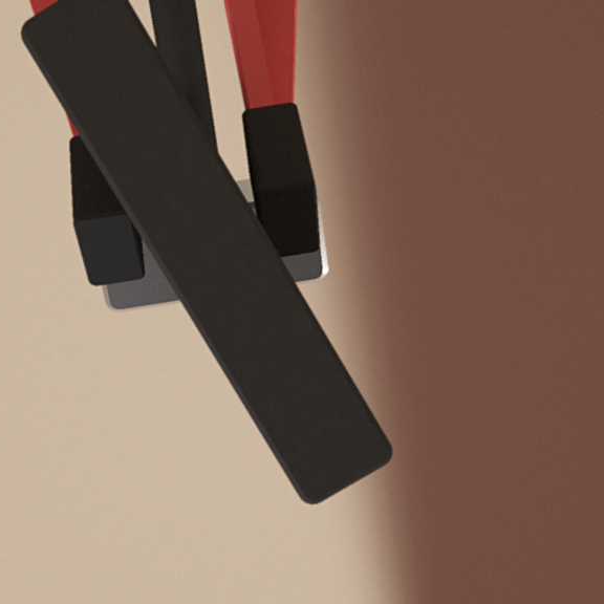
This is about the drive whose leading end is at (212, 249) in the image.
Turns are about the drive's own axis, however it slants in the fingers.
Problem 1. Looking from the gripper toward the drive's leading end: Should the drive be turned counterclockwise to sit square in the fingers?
Yes

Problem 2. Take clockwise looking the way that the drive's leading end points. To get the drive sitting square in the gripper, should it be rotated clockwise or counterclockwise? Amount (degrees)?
Counterclockwise, 22°

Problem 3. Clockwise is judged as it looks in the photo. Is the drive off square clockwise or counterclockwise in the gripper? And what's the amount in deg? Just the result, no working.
Counterclockwise, 22°
